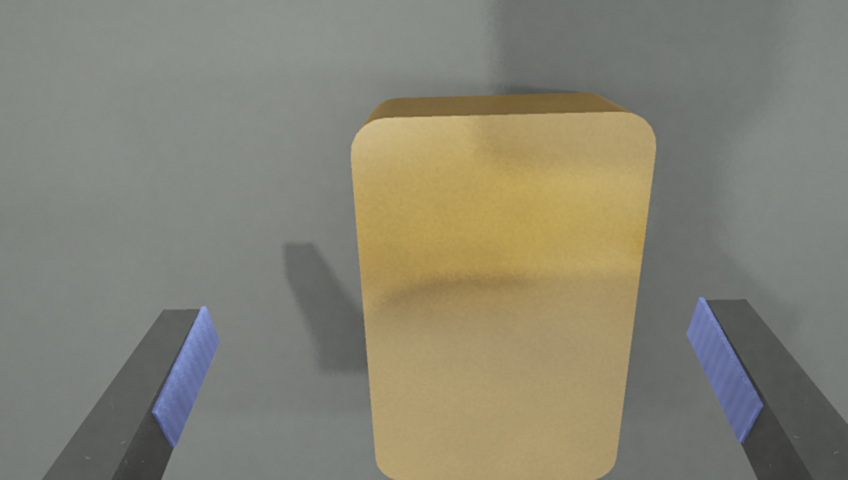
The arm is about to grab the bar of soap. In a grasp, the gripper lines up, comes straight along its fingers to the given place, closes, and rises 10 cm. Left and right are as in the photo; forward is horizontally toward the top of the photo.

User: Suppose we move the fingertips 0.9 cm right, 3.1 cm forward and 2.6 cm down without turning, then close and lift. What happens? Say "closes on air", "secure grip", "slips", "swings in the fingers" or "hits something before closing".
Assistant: secure grip

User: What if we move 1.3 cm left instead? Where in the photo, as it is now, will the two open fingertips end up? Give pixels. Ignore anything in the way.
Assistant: (134, 324) and (610, 316)
